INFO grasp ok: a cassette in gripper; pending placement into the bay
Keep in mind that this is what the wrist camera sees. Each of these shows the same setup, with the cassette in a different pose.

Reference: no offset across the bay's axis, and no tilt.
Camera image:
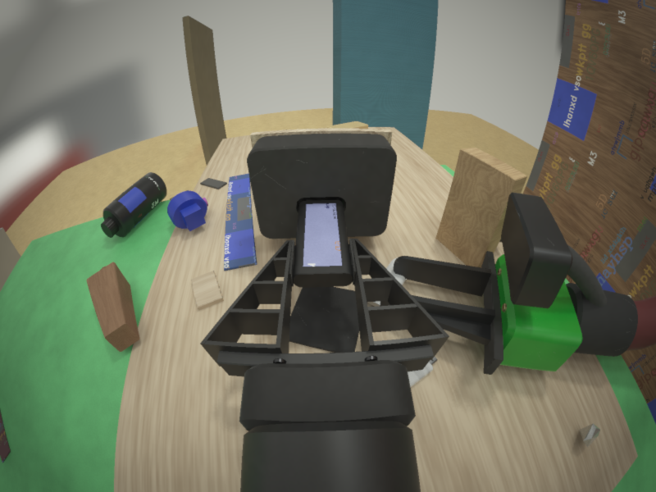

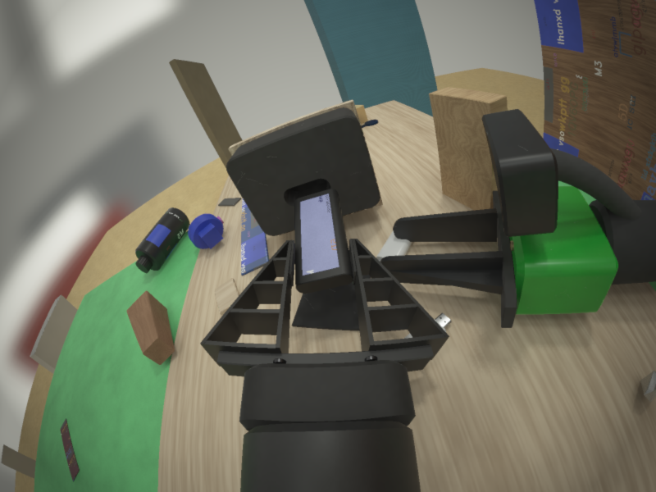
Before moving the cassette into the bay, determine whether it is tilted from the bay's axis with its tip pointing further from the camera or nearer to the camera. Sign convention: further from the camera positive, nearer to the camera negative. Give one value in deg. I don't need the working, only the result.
-9
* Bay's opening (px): [307, 192]
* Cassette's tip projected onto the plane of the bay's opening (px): [316, 191]
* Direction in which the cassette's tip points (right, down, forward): [-0.09, -0.77, 0.63]
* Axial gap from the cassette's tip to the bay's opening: 10.6 mm

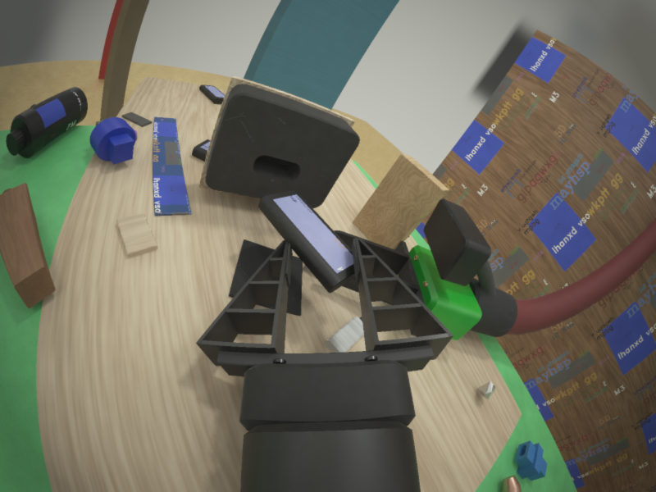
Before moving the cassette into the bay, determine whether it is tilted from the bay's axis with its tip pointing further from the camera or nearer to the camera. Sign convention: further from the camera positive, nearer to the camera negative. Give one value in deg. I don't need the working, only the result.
-17
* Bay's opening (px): [277, 168]
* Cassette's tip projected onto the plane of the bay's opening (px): [272, 174]
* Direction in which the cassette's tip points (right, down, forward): [-0.64, -0.72, 0.28]
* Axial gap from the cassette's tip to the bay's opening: 29.4 mm

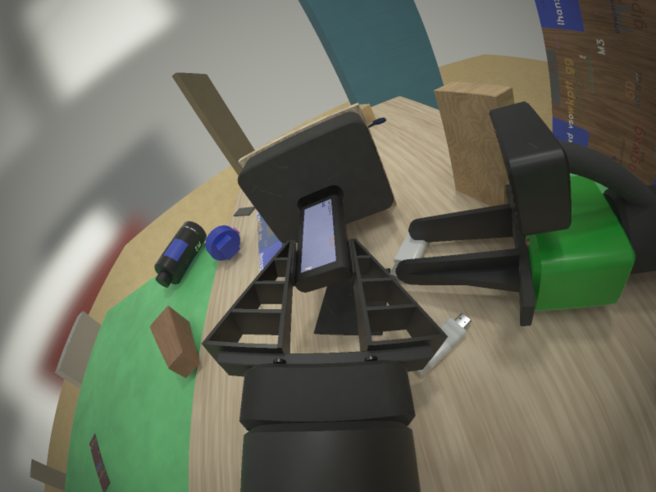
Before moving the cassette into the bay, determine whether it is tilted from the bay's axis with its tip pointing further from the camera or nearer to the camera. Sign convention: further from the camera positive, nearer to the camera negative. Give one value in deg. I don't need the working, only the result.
0
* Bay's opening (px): [320, 200]
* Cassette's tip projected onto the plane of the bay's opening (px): [321, 201]
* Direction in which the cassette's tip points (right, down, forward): [-0.03, -0.67, 0.75]
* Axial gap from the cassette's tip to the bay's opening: 7.4 mm

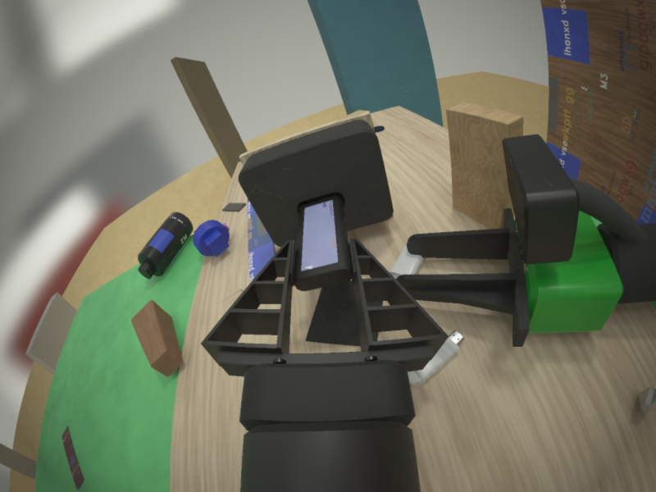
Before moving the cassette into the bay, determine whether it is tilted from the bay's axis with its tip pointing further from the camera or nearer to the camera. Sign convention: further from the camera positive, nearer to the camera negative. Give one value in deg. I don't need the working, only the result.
0
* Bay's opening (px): [320, 205]
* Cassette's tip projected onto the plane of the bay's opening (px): [321, 204]
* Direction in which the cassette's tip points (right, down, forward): [-0.03, -0.67, 0.74]
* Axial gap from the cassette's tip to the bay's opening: 2.4 mm

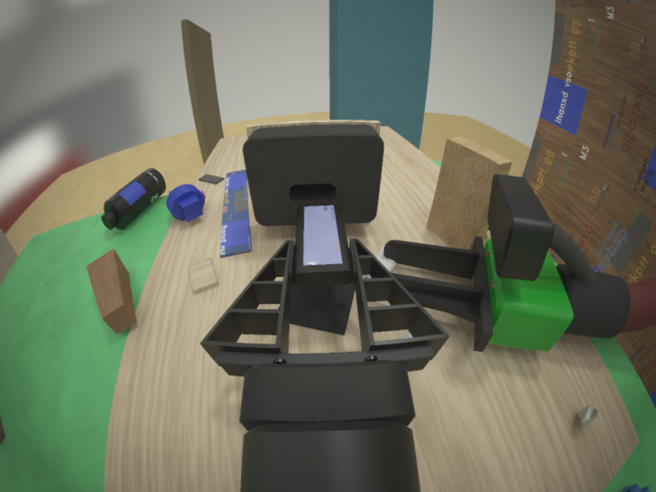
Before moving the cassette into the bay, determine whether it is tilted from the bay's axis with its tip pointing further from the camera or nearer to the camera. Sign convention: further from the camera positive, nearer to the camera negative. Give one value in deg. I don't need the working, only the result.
2
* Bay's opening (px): [312, 193]
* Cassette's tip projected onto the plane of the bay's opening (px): [318, 199]
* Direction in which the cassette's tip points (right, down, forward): [-0.06, -0.63, 0.78]
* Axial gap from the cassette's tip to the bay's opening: 13.5 mm

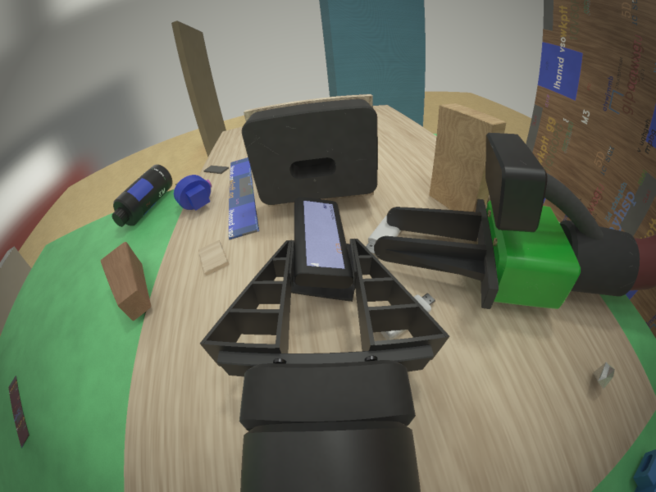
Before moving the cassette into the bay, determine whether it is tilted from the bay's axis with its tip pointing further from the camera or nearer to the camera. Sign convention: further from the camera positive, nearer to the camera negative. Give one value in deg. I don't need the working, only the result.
0
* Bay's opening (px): [313, 168]
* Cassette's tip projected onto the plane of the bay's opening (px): [315, 184]
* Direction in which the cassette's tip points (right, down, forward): [-0.10, -0.69, 0.72]
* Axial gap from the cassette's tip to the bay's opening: 29.6 mm

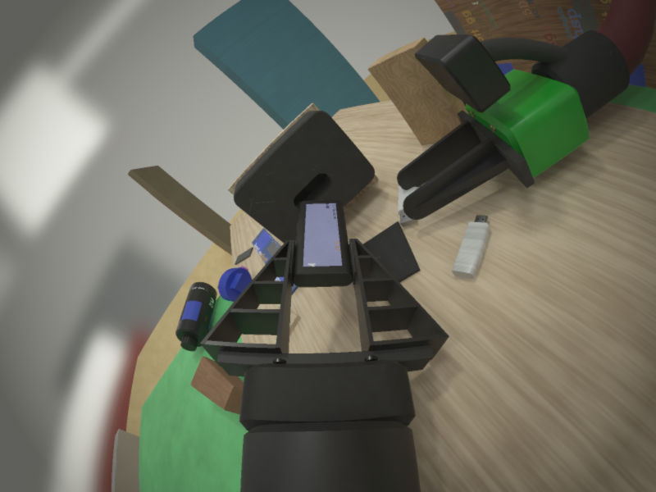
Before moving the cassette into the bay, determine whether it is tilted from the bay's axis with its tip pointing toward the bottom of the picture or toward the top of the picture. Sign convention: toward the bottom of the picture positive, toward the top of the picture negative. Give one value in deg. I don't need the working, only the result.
-13
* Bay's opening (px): [312, 192]
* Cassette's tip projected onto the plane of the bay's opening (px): [313, 196]
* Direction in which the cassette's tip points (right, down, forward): [-0.03, -0.67, 0.75]
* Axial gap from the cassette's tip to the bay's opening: 25.4 mm
